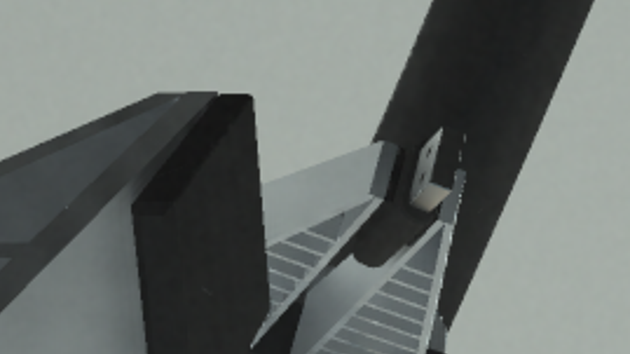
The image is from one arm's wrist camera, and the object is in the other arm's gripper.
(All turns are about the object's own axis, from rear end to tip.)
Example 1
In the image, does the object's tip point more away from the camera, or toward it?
Toward
